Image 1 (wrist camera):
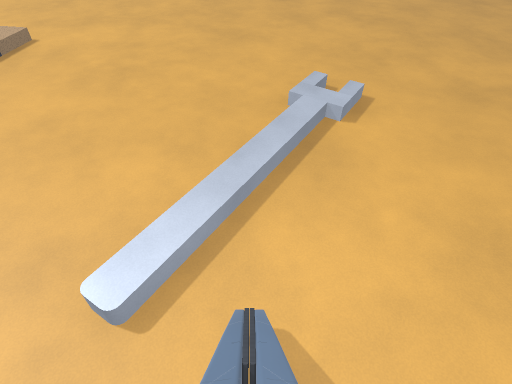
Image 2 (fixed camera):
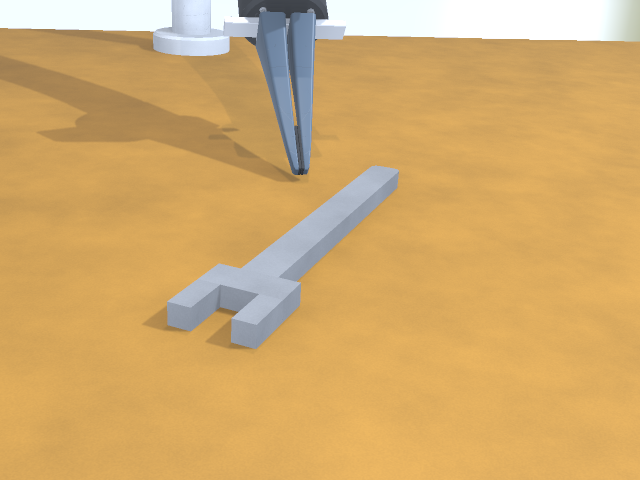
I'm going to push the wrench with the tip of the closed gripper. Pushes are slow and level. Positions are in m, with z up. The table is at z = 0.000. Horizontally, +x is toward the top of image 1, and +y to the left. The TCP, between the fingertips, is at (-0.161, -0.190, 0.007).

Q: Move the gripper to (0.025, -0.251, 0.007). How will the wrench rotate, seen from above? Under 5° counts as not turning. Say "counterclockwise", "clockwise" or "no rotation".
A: counterclockwise
